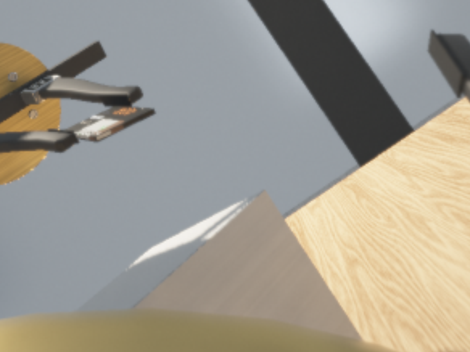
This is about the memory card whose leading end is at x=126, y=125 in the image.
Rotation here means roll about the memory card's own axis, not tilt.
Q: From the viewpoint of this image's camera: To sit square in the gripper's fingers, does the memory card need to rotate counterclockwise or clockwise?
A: Counterclockwise
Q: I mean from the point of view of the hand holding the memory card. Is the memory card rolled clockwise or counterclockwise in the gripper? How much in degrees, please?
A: 8 deg counterclockwise
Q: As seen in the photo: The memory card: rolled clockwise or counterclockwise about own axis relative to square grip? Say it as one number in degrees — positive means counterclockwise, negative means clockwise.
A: -8
